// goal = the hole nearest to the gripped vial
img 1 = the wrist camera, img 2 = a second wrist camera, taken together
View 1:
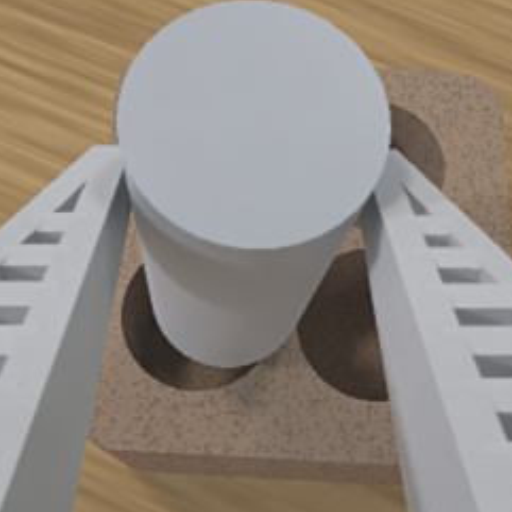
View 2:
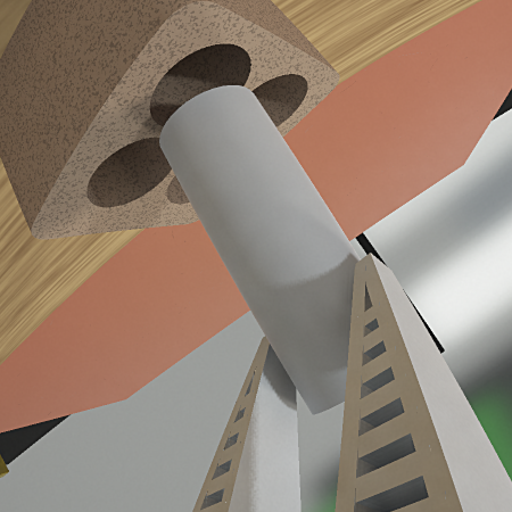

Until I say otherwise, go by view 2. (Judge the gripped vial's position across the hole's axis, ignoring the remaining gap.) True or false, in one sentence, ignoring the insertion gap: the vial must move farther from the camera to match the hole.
False, it must not move farther from the camera.
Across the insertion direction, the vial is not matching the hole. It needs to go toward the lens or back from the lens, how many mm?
Toward the lens, 4.4 mm.
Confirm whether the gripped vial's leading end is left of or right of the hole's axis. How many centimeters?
Left, 0.37 cm
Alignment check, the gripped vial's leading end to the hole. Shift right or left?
Right
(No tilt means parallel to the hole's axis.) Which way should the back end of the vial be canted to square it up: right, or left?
It should be canted right.
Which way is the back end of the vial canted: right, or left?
It's canted left.
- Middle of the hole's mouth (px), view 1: [199, 311]
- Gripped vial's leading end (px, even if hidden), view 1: [228, 291]
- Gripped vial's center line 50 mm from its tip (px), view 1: [242, 199]
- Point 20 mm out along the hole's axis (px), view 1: [193, 282]
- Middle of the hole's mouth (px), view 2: [201, 88]
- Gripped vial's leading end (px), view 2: [206, 120]
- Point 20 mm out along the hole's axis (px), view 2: [242, 143]
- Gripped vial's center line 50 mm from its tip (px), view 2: [307, 288]
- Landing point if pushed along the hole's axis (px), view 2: [195, 104]
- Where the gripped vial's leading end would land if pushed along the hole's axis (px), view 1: [228, 300]
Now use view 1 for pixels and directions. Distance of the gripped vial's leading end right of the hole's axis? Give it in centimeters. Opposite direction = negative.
+0.53
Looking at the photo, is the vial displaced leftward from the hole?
No
